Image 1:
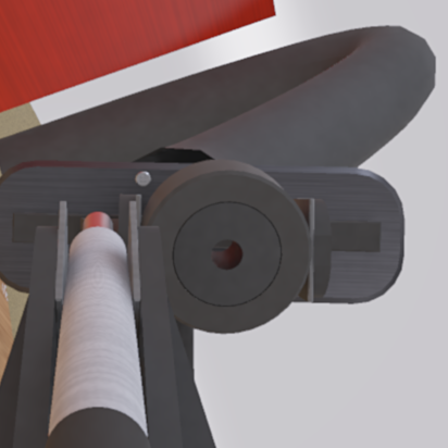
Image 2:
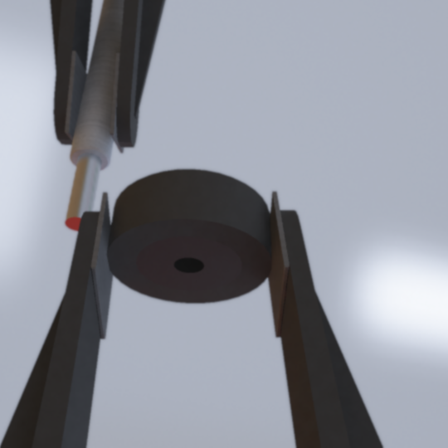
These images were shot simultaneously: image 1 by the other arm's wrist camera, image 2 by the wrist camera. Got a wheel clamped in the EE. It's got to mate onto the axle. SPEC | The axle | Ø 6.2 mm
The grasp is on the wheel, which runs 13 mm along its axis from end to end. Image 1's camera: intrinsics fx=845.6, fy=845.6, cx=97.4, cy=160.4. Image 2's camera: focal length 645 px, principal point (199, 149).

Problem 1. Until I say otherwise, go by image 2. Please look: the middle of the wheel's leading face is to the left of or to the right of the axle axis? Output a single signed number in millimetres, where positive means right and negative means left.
+26
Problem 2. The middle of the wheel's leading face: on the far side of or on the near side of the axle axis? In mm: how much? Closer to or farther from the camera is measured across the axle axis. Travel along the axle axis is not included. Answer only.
near side, 10 mm
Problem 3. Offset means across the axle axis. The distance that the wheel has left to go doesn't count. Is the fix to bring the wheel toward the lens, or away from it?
Away from the lens, 10 mm.
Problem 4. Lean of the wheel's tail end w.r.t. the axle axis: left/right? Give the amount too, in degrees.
0°
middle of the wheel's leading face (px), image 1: (227, 254)
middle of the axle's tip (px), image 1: (97, 226)
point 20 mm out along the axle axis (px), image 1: (97, 204)
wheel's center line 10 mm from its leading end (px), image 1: (220, 241)
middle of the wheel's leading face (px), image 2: (191, 215)
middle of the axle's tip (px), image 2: (77, 224)
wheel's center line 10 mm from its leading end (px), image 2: (189, 252)
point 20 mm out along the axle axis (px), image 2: (63, 300)
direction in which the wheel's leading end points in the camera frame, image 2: [0.04, -0.76, 0.65]
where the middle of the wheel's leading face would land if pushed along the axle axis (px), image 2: (191, 214)
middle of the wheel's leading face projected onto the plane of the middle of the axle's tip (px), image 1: (227, 255)
